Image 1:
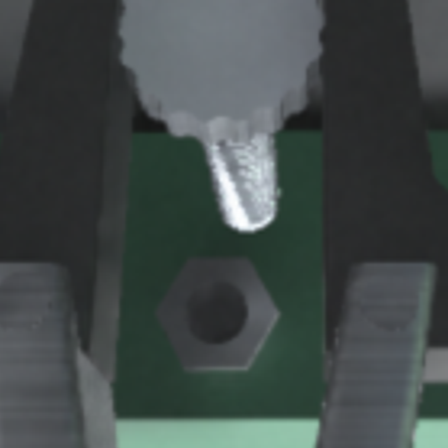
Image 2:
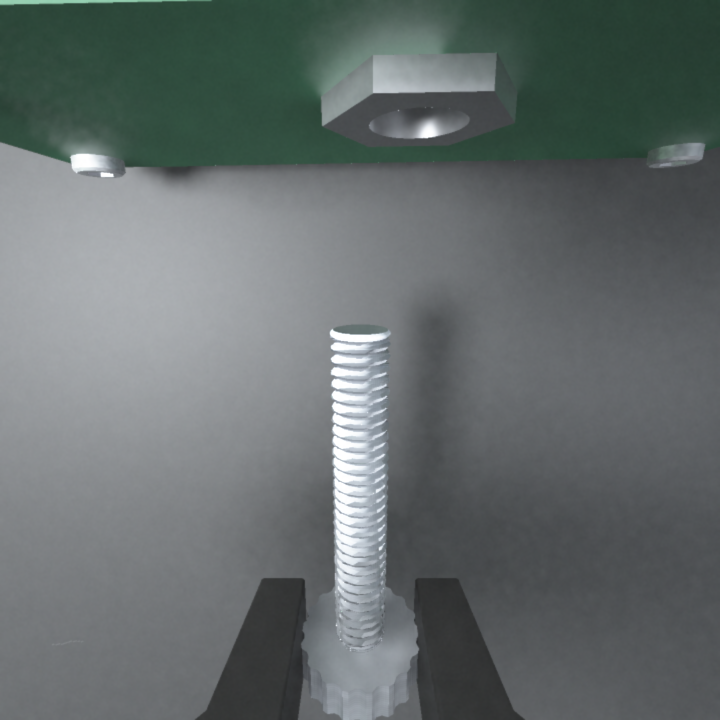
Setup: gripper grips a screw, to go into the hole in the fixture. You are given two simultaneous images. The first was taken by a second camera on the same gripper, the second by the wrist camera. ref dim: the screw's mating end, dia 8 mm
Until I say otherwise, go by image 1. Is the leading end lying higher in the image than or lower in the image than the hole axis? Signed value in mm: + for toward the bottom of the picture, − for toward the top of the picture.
-10
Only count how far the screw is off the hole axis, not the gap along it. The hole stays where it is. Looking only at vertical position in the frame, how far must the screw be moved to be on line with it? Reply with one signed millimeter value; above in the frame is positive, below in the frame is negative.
-10 mm
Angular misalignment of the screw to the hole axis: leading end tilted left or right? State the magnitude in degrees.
Left, 1.0°
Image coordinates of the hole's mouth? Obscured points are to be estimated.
[216, 312]
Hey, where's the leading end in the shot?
[248, 201]
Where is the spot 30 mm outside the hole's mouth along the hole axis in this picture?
[195, 258]
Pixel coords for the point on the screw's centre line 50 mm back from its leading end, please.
[224, 47]
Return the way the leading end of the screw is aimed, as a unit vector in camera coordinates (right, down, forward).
[0.00, 0.46, 0.89]
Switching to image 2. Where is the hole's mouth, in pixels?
[418, 124]
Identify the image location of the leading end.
[360, 329]
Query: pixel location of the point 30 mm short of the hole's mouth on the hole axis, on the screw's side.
[412, 429]
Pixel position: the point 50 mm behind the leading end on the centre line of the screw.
[360, 631]
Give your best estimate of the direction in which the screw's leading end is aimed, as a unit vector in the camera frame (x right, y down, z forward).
[0.00, -0.96, -0.27]
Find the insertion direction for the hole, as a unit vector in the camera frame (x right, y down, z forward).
[-0.02, -0.96, -0.27]
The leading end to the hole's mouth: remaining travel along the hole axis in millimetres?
21 mm
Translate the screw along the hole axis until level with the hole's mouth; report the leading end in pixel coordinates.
[357, 152]
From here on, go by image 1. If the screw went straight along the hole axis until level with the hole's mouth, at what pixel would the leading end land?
[257, 242]
